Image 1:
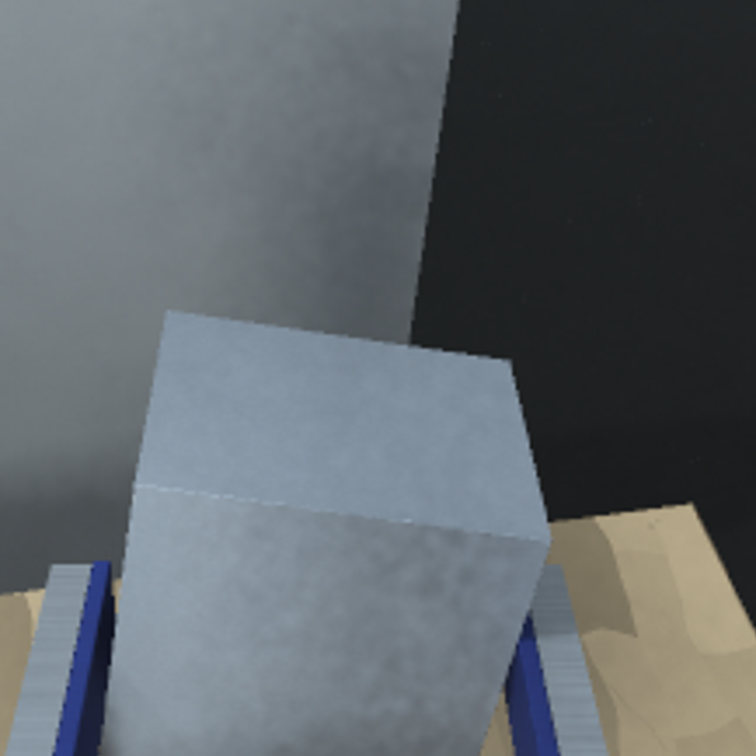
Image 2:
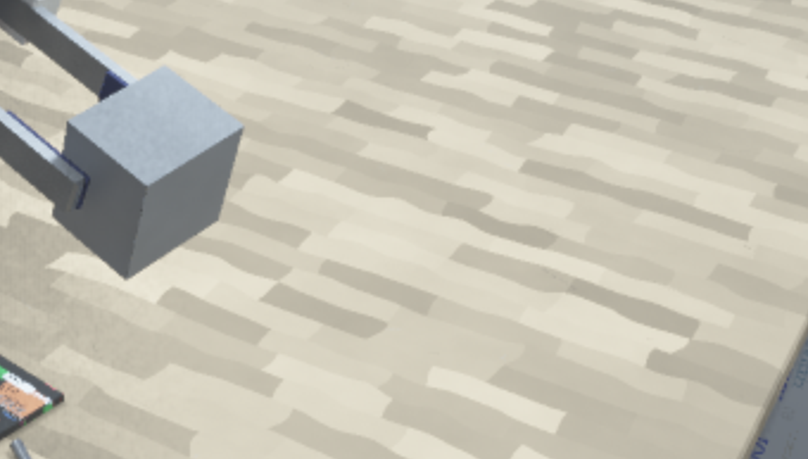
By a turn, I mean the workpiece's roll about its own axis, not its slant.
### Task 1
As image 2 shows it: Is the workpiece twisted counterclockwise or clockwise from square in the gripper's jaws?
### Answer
counterclockwise

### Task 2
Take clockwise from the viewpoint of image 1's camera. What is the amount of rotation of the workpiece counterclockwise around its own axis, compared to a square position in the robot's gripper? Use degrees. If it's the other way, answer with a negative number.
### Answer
-10

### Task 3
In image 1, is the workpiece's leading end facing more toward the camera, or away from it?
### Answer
away
